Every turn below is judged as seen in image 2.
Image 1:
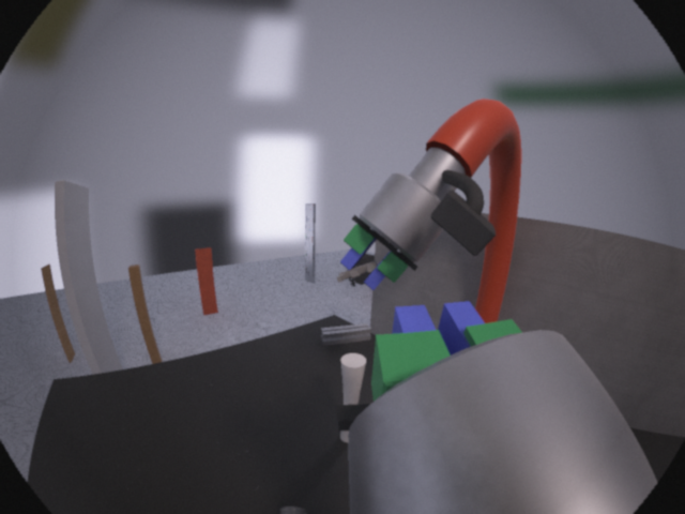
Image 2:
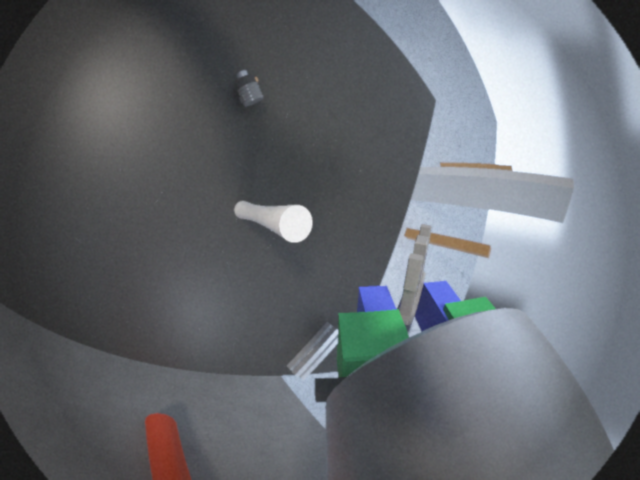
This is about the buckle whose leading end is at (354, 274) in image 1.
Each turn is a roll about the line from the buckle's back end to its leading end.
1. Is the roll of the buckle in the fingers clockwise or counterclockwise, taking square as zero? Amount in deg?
31.4 degrees clockwise
